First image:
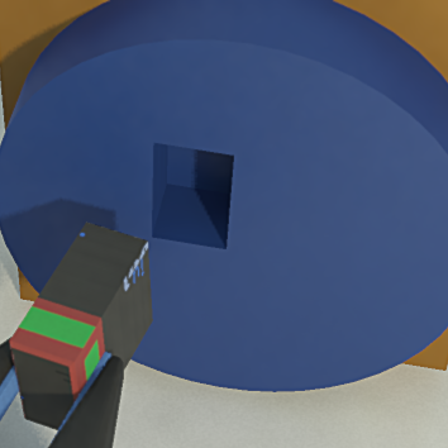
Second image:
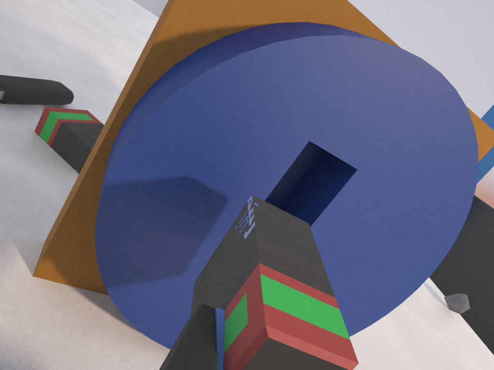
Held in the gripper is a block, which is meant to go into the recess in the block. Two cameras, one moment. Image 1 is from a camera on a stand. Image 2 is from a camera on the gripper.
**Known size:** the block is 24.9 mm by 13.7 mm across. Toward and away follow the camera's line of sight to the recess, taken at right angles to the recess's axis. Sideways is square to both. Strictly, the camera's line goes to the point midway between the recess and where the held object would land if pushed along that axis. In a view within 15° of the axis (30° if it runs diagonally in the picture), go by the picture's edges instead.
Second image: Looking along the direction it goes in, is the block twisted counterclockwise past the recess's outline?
Yes.
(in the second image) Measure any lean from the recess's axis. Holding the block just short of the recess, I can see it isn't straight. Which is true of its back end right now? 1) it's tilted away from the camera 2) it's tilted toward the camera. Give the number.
2
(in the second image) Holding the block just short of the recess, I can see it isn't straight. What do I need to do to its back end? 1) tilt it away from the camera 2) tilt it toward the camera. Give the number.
1
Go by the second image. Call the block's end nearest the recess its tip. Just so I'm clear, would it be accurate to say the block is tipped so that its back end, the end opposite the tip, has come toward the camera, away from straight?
Yes
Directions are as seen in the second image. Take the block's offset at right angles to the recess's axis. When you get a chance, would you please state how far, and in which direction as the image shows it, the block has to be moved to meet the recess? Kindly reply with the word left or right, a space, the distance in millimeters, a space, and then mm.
right 15.8 mm
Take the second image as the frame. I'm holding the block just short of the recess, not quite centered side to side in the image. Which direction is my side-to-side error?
Leftward.
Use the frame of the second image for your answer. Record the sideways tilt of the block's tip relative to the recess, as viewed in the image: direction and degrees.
Right, 8°
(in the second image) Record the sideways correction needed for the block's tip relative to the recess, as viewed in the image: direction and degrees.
Left, 8°
